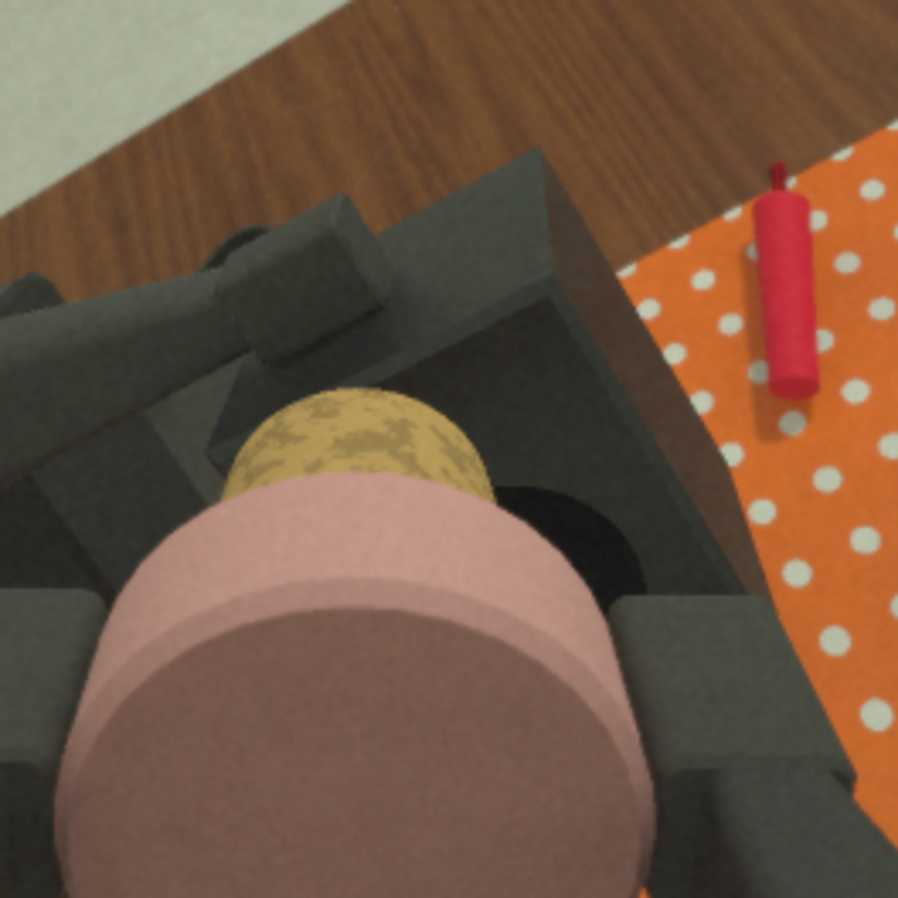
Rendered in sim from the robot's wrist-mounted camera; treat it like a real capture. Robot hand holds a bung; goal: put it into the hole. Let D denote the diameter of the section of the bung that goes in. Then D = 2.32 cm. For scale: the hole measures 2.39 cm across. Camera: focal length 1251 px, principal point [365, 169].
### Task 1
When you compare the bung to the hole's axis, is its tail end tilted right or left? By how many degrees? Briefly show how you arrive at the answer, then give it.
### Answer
Leading end at [358, 510]
30 mm back along its center line: [354, 805]
If it were straight, that would be at [301, 809]
The difference has a component of 53.1 px right
At about 17.88 px/mm, that's 53.1 / 17.88 = 3.0 mm
Its tail end leans asin(3.0 / 30) = 6° that way, so its leading end points left
=> Right, 6°
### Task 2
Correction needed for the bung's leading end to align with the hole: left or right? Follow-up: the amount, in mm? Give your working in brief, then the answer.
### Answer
Leading end at [358, 510], hole at [518, 596]
Gap along the axis ≈ 16.7 mm
Pushed straight in, it lands at [377, 408]
Its miss has a component of 152.8 px left
Scale that way ≈ 10.78 px/mm
Offset = 152.8 / 10.78 = 14.2 mm
=> Right, 14.2 mm
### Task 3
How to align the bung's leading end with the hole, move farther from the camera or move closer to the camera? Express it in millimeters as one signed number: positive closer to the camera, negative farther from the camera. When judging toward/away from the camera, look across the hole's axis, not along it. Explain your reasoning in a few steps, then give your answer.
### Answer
Leading end at [358, 510], hole at [518, 596]
Gap along the axis ≈ 16.7 mm
Pushed straight in, it lands at [377, 408]
Its miss has a component of 175.0 px closer to the camera
Scale that way ≈ 9.36 px/mm
Offset = 175.0 / 9.36 = 18.7 mm
=> -18.7
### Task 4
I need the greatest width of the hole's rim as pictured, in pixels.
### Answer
254 px
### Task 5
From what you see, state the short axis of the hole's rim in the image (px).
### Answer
213 px
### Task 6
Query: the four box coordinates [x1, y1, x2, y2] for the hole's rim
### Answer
[393, 486, 645, 700]
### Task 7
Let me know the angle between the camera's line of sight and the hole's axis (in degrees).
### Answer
36°
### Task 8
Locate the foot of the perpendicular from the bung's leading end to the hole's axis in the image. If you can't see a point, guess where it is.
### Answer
[521, 722]
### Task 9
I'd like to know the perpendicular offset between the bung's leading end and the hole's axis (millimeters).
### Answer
23.5 mm
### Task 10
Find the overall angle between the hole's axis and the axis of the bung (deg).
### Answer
6°
